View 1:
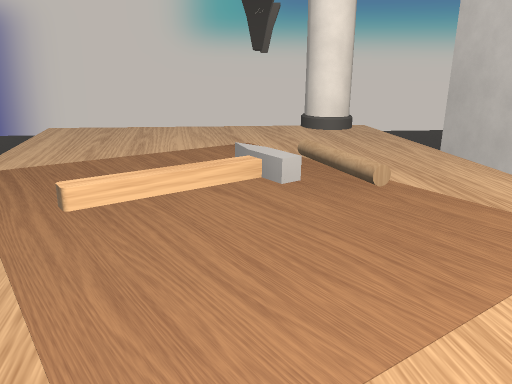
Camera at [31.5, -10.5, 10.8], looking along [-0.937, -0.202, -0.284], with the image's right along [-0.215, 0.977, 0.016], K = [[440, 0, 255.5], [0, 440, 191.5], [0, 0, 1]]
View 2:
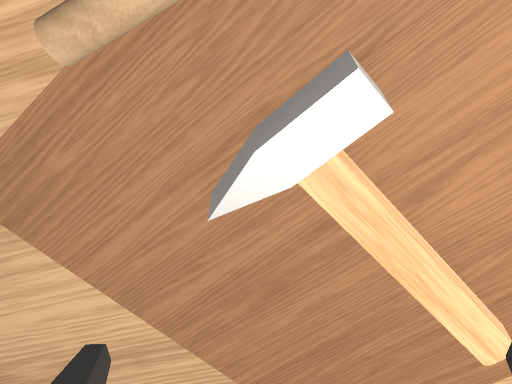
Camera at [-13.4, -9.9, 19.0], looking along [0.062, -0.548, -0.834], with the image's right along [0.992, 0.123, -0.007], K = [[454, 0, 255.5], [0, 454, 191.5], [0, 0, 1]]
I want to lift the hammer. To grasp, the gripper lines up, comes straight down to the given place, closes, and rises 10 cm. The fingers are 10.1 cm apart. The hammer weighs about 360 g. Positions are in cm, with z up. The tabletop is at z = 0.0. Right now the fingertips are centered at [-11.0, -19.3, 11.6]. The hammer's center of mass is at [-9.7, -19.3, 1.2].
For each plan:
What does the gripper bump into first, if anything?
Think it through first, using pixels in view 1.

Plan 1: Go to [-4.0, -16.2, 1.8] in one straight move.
Path of the gripper's tip: [261, 52] to [278, 173]
Height above the table: 11.6 cm to 1.8 cm
After 11.7 cm, a finger hits the hammer at [281, 153].
Answer: The hammer
